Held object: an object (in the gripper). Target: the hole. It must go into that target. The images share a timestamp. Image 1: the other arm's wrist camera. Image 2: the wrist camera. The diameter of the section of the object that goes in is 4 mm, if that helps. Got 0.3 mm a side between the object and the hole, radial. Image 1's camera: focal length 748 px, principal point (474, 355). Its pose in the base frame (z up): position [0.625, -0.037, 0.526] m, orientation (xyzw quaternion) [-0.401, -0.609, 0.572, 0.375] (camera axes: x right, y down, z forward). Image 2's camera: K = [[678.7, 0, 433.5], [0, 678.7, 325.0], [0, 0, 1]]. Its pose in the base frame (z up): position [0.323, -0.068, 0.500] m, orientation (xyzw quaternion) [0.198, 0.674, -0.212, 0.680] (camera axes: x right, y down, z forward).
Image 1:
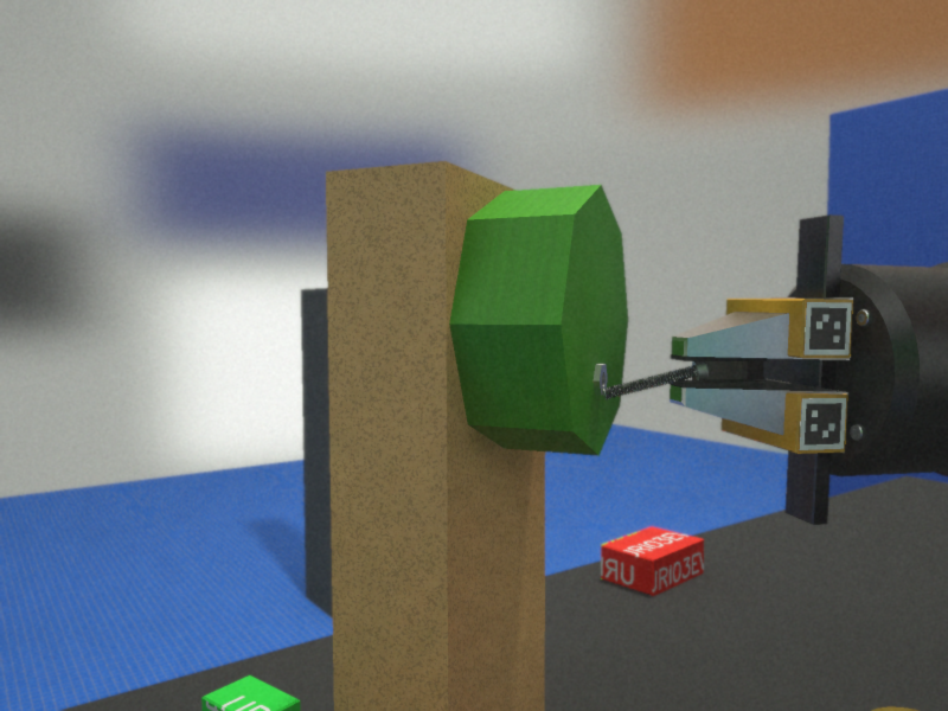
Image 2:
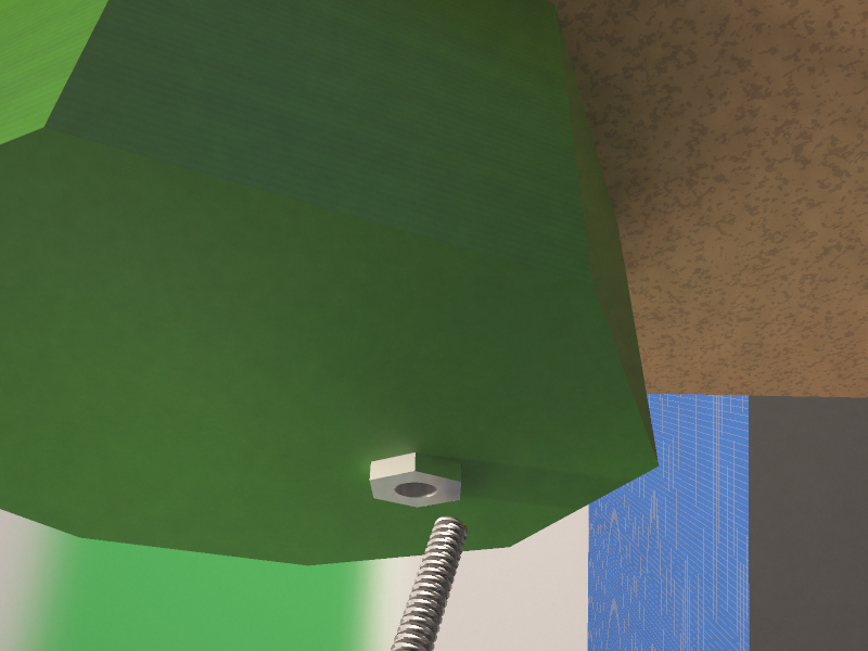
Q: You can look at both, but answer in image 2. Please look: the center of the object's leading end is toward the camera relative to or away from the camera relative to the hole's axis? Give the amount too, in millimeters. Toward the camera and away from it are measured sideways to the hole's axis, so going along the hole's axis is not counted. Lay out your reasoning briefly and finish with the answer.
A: Image 2: tip at (451, 527), hole at (416, 490)
Image 1: tip at (603, 394), hole at (603, 379)
Let g be the gap along the axis, d the offset away from image 2's camera, and s the offset to the right in image 2
s ≈ 4.0 mm
In image 2 it looks 3.9 mm out along the axis: 0.94 g + 0.34 d - 0.01 s = 3.9
In image 1 it looks 0.2 mm out along the axis: 0.97 g - 0.23 d + 0.02 s = 0.2
Solving: g = 1.7 mm, d = 6.8 mm
Answer: 6.8 mm away

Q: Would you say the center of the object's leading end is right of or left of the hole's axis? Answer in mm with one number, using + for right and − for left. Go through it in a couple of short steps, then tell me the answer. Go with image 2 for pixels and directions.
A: Tip at (451, 527), hole at (416, 490)
Gap along the axis ≈ 1.7 mm
Pushed straight in, it lands at (451, 511)
Its miss has a component of 36.1 px right
Scale that way ≈ 9.06 px/mm
Offset = 36.1 / 9.06 = 4.0 mm
Answer: 4.0

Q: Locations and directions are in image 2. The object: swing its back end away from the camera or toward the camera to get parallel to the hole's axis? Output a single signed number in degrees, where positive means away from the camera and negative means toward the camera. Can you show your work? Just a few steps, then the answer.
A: If it were straight, the object would be seen about 73° from end-on
It's seen about 52° from end-on
Its back end leans 73 - 52 = 21° toward the camera, so its tip points away from the camera
Answer: 21
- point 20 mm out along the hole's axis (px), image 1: (668, 381)
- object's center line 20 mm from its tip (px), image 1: (667, 378)
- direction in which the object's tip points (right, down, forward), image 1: [-0.97, 0.25, 0.04]
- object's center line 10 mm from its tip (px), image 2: (426, 603)
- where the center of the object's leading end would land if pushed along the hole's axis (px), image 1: (598, 394)
